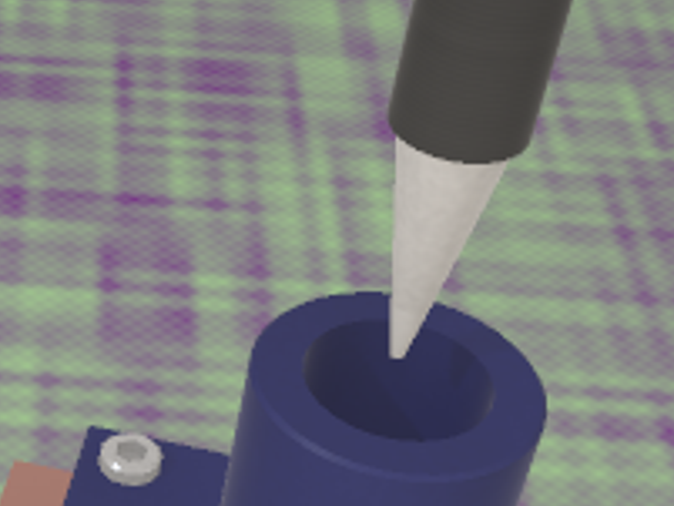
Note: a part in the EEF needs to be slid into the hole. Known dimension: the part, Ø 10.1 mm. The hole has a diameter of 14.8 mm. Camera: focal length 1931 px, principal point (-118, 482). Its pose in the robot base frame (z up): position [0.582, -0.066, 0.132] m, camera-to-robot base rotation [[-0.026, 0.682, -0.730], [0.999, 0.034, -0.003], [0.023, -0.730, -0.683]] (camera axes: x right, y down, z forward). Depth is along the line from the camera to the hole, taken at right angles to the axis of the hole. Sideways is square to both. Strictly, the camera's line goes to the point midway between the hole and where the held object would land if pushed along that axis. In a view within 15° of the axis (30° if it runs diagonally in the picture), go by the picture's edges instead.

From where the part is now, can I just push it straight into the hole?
Yes. It's lined up and straight, so slide it straight in.
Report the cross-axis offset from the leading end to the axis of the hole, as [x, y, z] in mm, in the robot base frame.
[1.2, 0.1, 0.0]
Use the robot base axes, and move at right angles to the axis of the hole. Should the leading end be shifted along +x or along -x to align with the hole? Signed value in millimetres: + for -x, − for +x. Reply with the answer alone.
-1
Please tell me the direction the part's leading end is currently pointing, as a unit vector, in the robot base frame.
[-0.01, 0.00, -1.00]
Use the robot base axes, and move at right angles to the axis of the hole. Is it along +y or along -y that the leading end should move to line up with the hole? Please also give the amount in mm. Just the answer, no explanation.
0 mm
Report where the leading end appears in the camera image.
(397, 354)
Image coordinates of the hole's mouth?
(397, 378)
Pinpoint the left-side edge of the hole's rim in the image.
(304, 356)
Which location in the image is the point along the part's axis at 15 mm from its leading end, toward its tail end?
(439, 196)
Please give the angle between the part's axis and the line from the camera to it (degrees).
52
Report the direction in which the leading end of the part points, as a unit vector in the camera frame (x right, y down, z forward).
[-0.02, 0.73, 0.69]
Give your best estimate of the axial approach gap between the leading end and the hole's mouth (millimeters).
1
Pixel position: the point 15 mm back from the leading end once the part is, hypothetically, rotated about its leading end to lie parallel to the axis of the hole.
(439, 195)
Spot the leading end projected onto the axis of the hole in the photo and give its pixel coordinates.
(401, 364)
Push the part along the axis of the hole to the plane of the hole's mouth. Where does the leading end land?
(393, 368)
